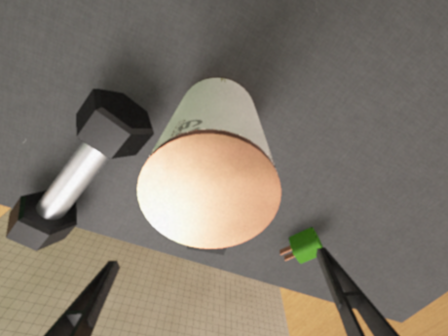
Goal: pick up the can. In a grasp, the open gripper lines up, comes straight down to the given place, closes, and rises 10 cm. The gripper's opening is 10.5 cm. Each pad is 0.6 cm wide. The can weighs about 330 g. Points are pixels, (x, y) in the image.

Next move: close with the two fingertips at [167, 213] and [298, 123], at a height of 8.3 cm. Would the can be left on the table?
No.
